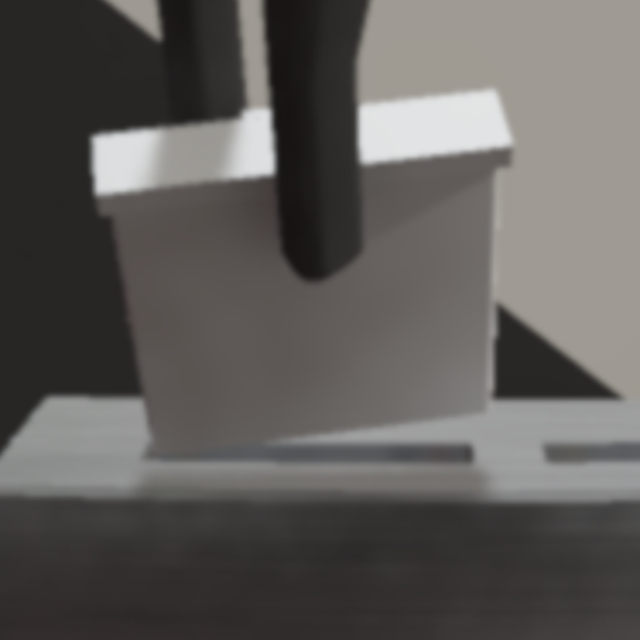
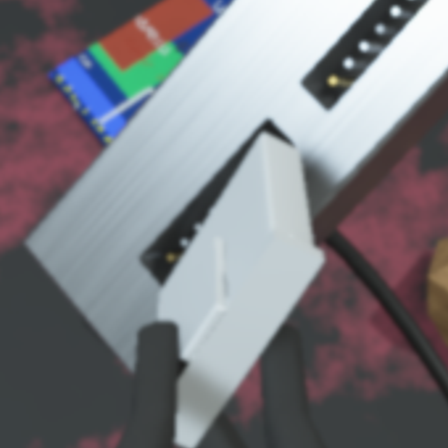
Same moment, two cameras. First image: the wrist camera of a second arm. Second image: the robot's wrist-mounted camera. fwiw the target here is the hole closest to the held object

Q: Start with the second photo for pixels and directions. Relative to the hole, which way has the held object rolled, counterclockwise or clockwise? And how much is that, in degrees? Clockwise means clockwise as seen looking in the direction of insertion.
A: 10.0° counterclockwise
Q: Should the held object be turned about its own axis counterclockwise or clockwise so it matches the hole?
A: clockwise
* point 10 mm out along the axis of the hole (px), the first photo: [306, 335]
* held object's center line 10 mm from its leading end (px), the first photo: [313, 325]
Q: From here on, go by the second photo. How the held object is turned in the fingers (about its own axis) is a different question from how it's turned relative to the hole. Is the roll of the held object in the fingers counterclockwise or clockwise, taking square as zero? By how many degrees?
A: 28.4° clockwise
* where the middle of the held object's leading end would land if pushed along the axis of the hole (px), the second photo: [243, 222]
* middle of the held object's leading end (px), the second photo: [227, 224]
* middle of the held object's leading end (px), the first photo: [319, 411]
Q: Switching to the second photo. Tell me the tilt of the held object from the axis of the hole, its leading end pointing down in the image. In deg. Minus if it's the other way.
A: -27.5
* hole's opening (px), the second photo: [215, 204]
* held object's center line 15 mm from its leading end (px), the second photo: [229, 285]
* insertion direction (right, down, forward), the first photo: [0.00, 0.99, 0.11]
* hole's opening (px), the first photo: [307, 452]
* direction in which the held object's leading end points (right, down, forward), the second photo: [0.01, -0.34, 0.94]
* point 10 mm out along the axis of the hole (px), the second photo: [180, 209]
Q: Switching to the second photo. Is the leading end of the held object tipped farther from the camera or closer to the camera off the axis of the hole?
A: farther
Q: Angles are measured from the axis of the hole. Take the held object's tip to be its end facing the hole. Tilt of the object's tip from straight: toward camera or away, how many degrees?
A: Away, 21.2°
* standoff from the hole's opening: 5 mm
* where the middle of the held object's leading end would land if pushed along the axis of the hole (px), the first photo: [320, 468]
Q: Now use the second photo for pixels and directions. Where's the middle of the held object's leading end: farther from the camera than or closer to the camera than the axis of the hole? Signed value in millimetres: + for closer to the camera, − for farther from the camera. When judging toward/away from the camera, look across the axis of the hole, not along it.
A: 4
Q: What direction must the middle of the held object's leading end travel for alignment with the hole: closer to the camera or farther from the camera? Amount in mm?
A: 4 mm farther
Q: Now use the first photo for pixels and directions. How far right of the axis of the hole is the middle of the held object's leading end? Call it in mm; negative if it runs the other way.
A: 1
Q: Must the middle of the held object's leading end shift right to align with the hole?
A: no
